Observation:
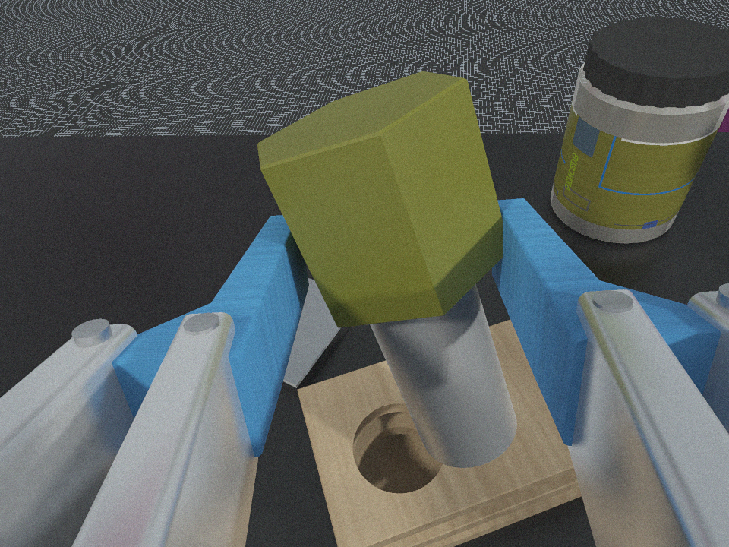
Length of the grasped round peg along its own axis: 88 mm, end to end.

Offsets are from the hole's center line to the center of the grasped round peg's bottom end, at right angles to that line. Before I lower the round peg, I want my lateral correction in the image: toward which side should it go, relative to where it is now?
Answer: The left.
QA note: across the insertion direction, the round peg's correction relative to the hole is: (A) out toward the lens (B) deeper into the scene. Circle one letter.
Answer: B
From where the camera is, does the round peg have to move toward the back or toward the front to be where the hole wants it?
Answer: back
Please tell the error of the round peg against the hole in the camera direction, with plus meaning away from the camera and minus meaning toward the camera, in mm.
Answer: -2 mm
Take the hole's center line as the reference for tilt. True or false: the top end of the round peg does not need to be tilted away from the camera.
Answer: True
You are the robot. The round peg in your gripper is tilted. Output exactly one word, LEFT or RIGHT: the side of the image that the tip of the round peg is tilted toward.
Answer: RIGHT
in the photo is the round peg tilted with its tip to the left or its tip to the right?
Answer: right
